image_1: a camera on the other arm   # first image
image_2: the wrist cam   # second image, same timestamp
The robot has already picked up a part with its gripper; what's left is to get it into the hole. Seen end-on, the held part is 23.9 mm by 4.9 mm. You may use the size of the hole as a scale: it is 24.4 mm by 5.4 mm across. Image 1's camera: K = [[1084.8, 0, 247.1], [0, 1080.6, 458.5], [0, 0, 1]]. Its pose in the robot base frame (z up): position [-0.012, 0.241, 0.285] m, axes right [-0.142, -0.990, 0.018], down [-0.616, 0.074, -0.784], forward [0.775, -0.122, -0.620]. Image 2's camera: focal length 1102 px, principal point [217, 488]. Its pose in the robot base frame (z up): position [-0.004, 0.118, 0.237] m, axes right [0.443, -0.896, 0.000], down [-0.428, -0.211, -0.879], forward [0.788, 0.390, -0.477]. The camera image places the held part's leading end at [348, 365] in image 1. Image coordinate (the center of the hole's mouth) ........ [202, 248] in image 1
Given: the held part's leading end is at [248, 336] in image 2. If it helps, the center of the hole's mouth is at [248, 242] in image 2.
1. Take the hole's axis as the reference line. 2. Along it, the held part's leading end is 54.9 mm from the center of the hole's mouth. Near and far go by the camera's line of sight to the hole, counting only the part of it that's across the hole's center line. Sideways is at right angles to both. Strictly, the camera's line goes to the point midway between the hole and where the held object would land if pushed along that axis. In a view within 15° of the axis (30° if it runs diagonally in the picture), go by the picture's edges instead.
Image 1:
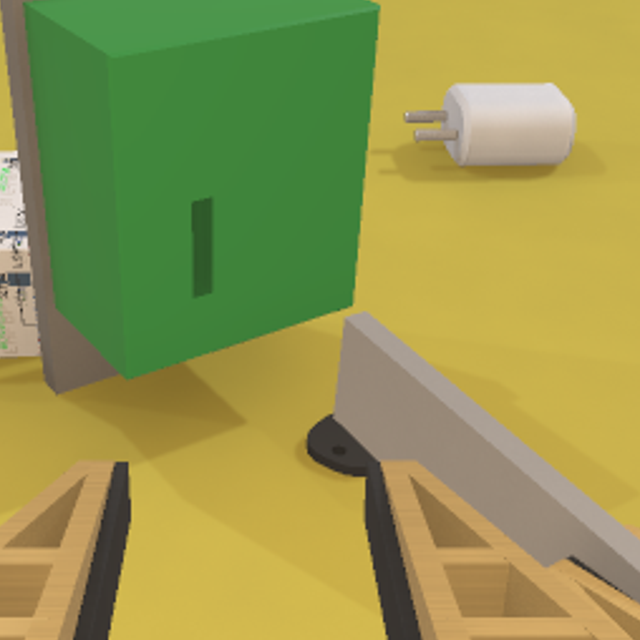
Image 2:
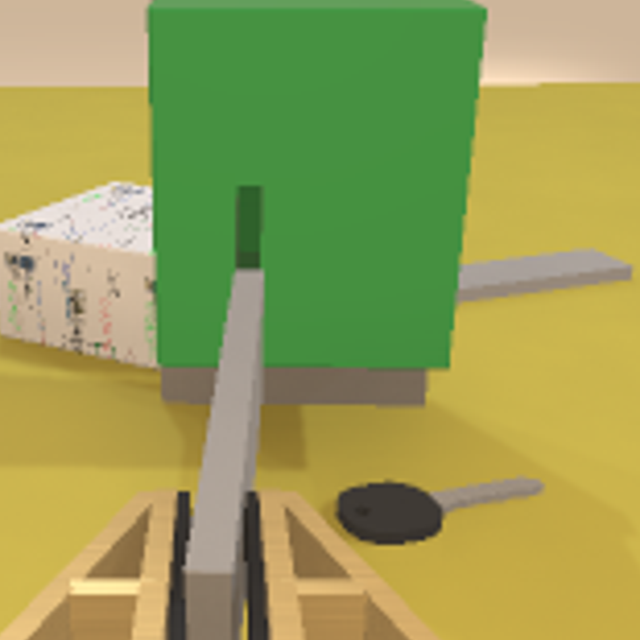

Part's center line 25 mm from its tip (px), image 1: [426, 436]
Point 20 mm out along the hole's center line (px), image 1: [250, 286]
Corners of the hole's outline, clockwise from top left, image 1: [191, 201], [212, 196], [212, 292], [193, 298]
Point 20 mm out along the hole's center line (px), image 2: [248, 270]
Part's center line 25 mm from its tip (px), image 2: [241, 399]
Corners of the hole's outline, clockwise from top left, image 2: [236, 186], [262, 186], [259, 296], [235, 296]
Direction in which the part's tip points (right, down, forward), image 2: [0.07, -0.51, 0.86]
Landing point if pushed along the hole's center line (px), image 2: [249, 246]
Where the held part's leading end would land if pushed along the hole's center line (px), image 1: [203, 252]
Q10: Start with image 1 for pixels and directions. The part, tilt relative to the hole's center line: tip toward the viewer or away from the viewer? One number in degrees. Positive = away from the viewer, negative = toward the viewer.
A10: 0
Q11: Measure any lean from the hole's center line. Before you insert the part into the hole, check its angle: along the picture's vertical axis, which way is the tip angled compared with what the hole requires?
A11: Up
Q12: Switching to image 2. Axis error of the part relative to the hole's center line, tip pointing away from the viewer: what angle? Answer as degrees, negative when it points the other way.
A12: -2
